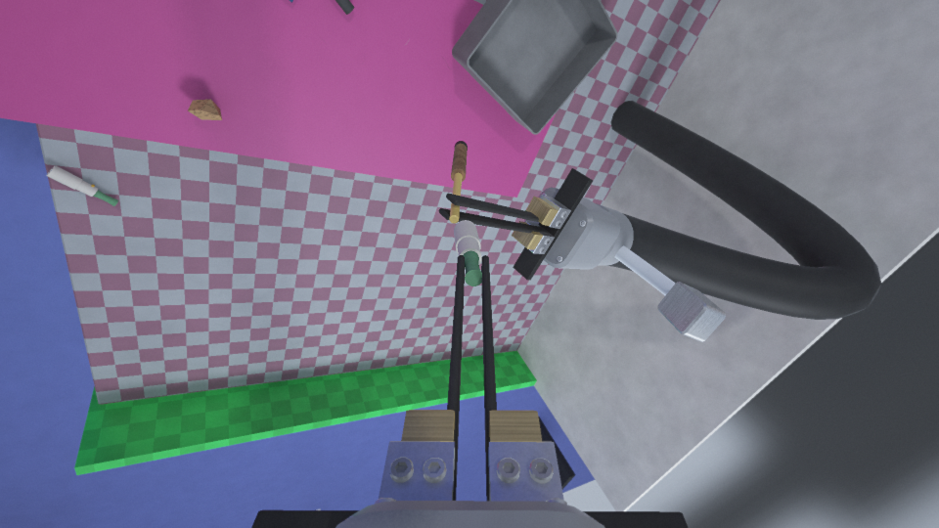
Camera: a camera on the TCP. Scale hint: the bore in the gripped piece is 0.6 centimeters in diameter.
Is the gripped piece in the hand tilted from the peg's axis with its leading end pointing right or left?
left
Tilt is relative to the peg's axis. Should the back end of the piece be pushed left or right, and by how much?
Left, 5°
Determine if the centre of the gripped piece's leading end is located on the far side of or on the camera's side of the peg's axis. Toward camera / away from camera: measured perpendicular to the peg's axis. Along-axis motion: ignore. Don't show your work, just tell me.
far side
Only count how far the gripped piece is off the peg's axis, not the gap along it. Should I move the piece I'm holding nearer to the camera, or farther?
I should move it nearer.
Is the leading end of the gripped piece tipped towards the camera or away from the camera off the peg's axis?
away
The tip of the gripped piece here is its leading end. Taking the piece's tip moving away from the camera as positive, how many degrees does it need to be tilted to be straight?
-8°
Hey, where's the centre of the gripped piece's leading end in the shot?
(465, 230)
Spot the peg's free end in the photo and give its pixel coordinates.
(454, 219)
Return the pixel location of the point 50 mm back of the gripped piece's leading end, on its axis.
(472, 269)
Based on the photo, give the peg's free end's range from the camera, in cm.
23.6 cm
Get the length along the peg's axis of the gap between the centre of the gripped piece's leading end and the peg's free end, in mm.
3.6 mm
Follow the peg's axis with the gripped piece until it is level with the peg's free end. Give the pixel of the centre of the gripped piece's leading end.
(465, 228)
